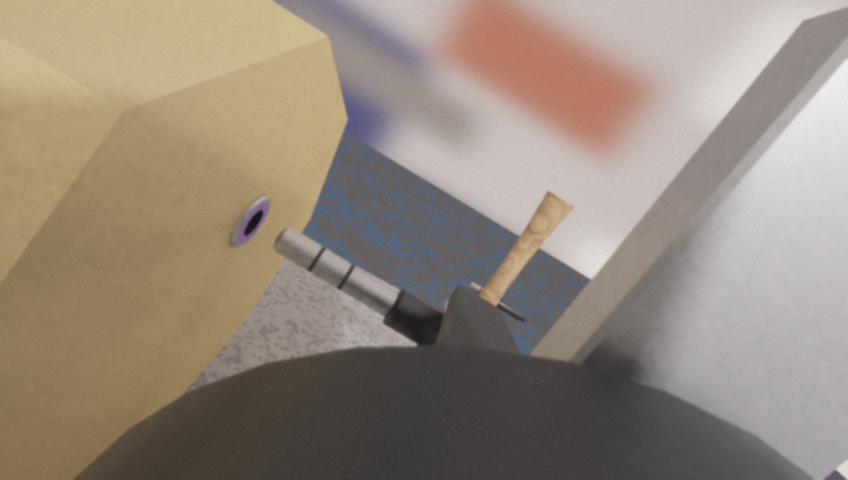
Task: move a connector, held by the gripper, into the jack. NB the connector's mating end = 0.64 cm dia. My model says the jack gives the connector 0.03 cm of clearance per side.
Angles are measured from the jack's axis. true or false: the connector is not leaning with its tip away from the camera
true
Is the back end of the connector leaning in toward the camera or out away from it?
away
